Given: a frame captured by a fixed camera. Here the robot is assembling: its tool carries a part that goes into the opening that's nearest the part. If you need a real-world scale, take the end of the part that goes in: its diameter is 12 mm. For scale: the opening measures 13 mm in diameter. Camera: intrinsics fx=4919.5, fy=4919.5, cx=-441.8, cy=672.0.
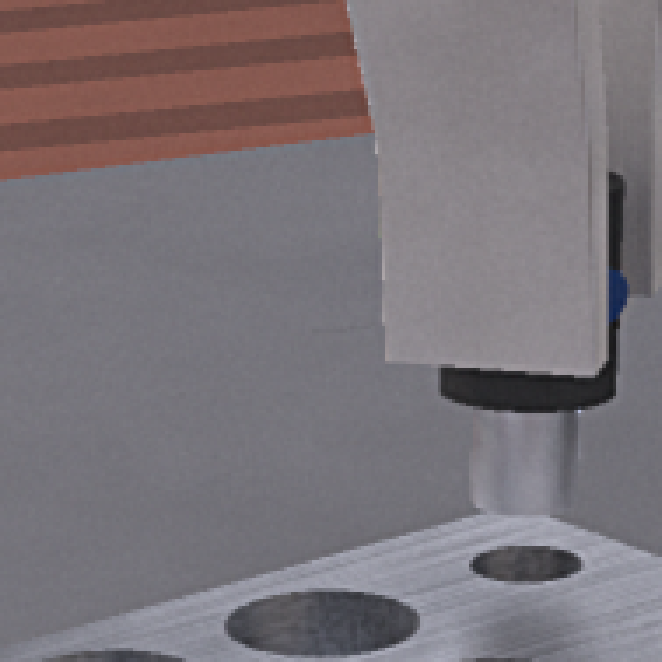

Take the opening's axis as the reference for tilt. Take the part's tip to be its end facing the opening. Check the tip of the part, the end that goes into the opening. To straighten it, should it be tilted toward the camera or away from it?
Away from it

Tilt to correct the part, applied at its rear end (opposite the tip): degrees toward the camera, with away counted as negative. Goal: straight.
3°

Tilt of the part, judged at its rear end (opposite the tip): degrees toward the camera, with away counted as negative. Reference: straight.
-3°
